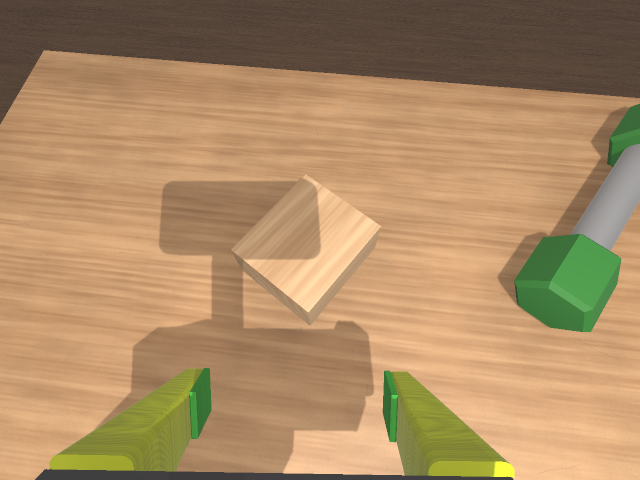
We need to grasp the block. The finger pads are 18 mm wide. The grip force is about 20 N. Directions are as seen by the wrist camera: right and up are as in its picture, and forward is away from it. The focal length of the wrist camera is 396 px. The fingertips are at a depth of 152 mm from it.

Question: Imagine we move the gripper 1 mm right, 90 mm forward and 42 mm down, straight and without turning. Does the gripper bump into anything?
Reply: Yes

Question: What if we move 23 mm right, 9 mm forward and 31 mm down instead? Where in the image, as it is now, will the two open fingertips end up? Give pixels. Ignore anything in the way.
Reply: [273, 456] and [435, 459]

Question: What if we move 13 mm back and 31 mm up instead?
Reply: [201, 315] and [388, 317]
